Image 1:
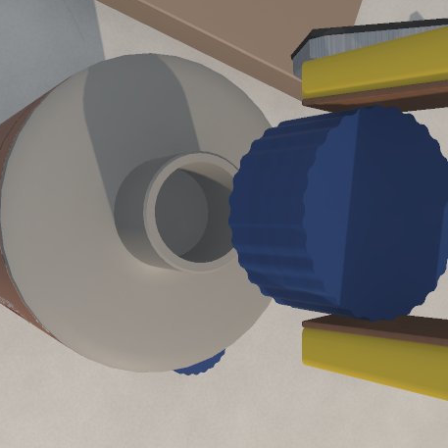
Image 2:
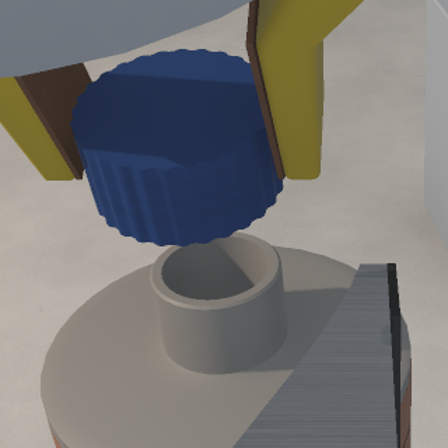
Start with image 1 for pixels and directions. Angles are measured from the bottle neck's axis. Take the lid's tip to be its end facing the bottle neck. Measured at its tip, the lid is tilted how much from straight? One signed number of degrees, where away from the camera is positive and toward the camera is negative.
-9°

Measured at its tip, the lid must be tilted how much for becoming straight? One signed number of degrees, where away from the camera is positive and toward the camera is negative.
+9°

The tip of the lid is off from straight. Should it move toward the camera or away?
away

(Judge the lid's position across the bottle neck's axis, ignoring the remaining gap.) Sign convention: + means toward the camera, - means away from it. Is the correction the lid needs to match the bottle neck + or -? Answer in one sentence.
The correction is +.

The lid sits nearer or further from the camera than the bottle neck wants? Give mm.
Further, 5.6 mm.

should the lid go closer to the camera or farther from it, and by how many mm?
closer to the camera, 5.6 mm
